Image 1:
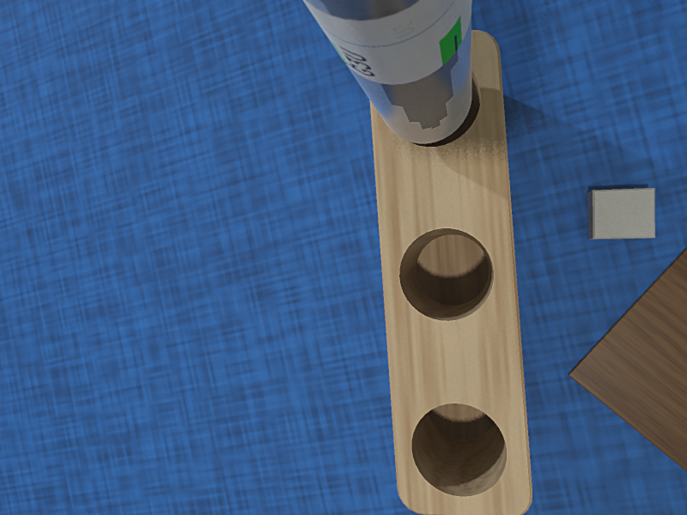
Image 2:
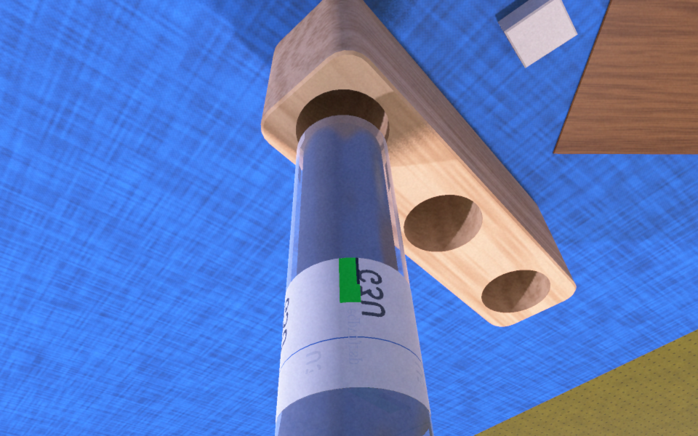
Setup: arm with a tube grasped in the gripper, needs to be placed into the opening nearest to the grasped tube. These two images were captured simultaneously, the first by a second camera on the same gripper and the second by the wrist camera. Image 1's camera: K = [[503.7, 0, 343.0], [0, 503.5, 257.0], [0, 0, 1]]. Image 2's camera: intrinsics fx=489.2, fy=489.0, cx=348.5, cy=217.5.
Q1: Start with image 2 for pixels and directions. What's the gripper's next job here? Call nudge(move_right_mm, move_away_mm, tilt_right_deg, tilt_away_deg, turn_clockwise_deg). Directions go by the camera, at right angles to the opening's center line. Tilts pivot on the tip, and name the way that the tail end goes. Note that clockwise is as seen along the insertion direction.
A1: nudge(0.4, -2.3, 0, 0, 0)
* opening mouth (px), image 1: (433, 100)
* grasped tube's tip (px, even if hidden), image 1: (425, 99)
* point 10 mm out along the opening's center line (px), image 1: (430, 90)
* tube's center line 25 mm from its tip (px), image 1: (415, 68)
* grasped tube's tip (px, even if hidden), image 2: (342, 152)
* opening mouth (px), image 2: (342, 131)
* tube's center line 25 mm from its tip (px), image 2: (344, 209)
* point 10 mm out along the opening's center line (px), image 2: (343, 151)
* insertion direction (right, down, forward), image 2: [-0.03, -0.68, 0.73]
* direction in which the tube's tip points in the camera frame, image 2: [-0.03, -0.68, 0.73]
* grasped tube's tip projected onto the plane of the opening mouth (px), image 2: (341, 138)
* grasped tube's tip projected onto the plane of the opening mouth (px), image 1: (427, 106)
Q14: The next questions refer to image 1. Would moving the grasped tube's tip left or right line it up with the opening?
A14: right
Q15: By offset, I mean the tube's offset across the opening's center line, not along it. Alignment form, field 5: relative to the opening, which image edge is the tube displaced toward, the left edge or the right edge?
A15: Left edge
